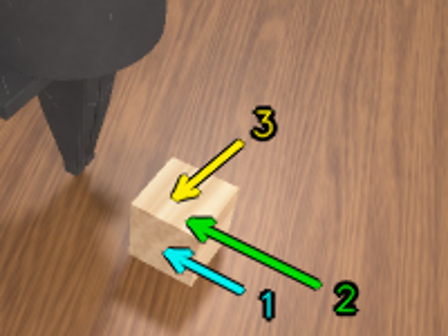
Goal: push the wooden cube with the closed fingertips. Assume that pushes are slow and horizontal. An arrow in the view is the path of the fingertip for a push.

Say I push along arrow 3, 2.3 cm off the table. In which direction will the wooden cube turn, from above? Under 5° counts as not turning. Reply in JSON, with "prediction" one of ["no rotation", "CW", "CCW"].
{"prediction": "CCW"}
